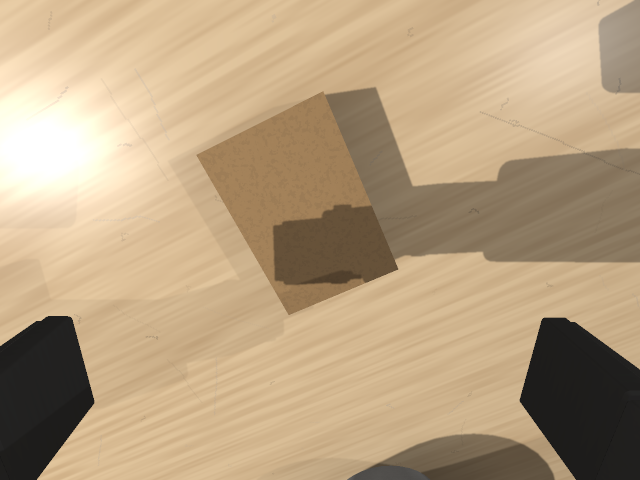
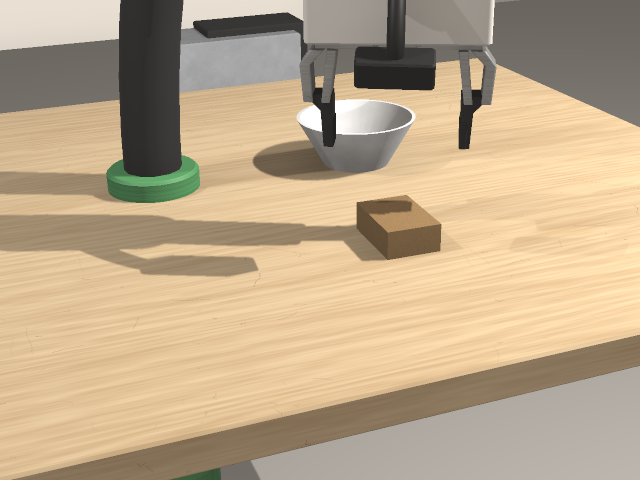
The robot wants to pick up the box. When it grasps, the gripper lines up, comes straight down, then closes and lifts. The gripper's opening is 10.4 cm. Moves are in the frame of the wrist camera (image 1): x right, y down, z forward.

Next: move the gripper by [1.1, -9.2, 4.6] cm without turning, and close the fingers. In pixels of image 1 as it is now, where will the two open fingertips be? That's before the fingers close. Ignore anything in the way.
[202, 64] and [483, 70]

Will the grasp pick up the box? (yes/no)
no
